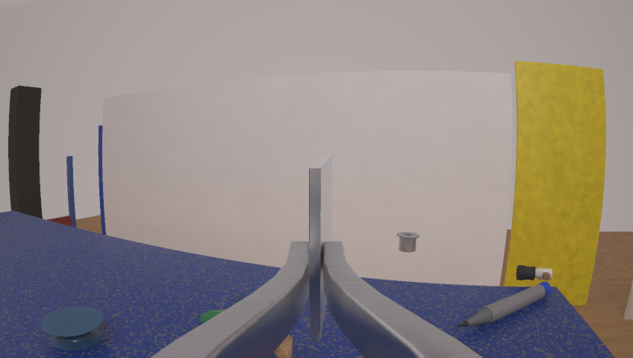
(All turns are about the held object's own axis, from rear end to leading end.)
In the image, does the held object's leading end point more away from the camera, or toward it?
away
